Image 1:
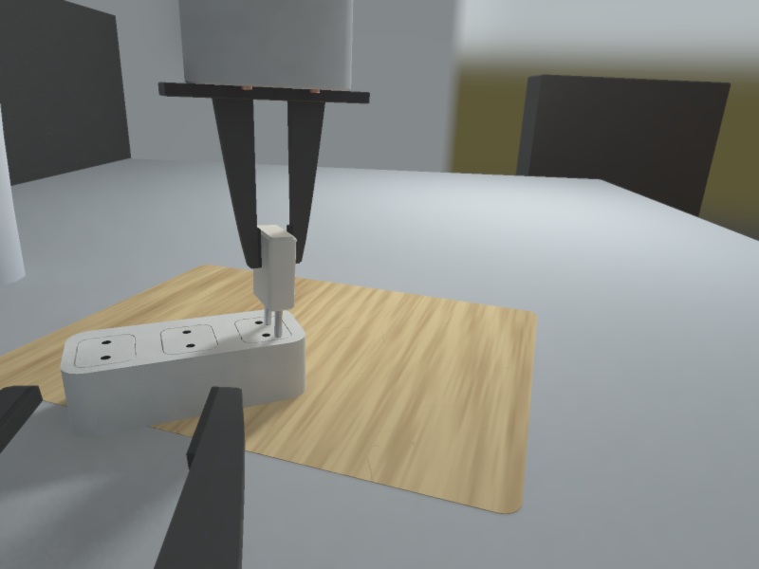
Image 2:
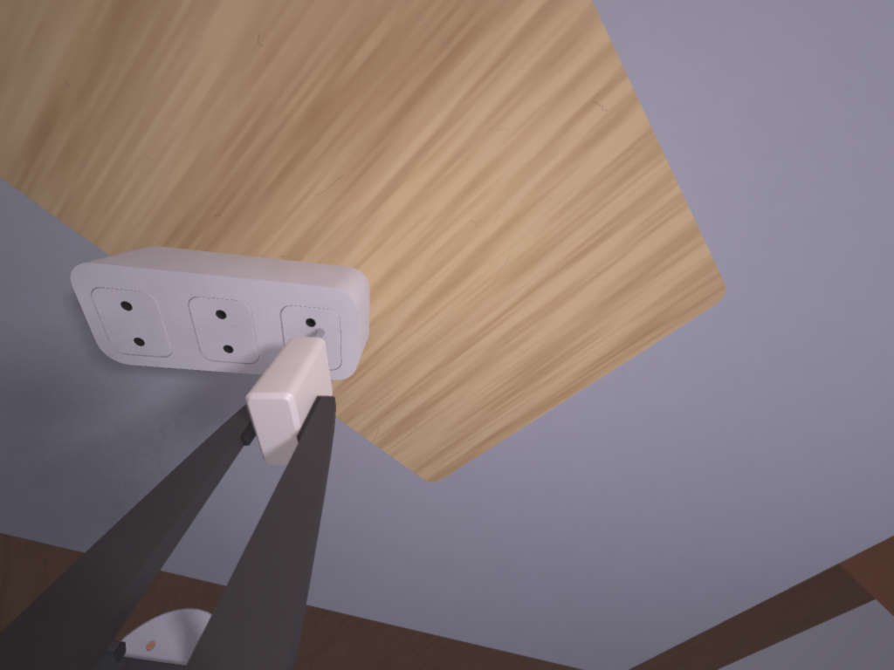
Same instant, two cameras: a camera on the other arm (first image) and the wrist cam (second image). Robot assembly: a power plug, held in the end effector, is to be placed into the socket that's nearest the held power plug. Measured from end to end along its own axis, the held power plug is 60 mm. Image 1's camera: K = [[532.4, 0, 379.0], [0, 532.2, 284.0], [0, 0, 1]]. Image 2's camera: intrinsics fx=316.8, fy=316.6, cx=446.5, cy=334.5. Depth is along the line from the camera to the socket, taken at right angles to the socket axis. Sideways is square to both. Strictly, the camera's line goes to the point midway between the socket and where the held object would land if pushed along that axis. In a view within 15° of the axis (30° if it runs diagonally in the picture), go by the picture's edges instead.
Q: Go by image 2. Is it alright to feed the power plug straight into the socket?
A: No. Twist the power plug 5 degrees clockwise, as seen from its back end. Move the power plug 0.66 cm to the left and 0.12 cm nearer to the camera. Then push it straight in.
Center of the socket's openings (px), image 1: (262, 328)
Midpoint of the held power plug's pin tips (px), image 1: (272, 330)
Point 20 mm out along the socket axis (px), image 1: (261, 297)
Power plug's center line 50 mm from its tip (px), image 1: (273, 247)
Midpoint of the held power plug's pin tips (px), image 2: (322, 348)
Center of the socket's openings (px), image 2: (312, 339)
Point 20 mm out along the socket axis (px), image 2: (297, 360)
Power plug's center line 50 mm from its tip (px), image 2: (286, 414)
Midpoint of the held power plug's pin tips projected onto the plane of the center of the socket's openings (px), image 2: (323, 348)
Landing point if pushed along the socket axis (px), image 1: (272, 330)
